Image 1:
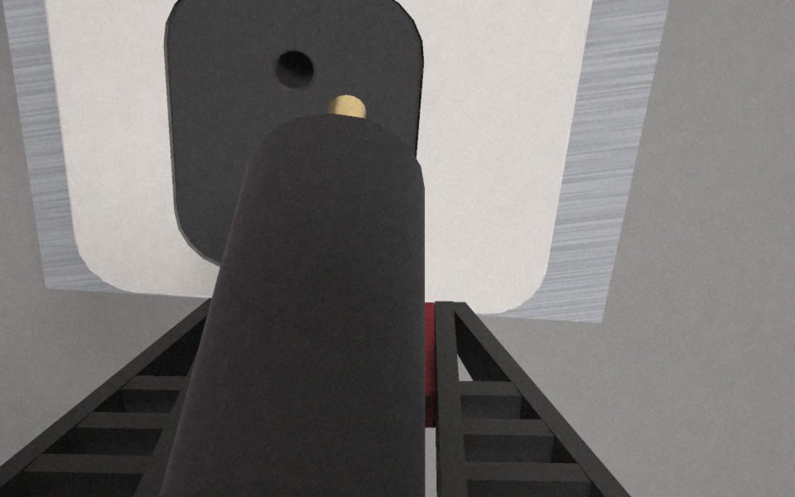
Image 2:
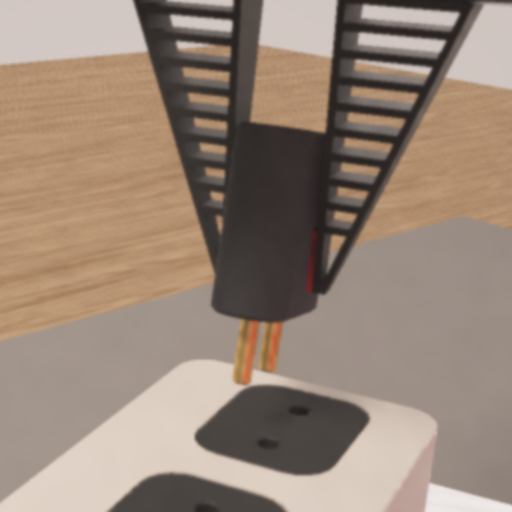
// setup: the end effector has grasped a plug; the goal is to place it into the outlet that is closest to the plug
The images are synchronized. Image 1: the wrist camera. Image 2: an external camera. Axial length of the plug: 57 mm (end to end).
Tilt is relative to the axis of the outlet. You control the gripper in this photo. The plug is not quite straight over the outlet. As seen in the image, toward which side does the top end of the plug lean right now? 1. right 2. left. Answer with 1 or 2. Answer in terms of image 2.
1
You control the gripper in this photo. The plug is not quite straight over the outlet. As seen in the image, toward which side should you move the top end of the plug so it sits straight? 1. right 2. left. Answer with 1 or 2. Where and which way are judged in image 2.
2
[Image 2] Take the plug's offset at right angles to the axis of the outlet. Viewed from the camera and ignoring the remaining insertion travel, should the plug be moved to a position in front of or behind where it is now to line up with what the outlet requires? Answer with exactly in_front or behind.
in_front
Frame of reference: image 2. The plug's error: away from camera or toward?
Away from the camera.
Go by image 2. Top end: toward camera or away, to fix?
toward
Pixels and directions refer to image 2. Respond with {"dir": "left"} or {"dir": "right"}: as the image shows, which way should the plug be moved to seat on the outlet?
{"dir": "right"}
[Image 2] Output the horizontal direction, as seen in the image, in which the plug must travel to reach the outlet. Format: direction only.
right
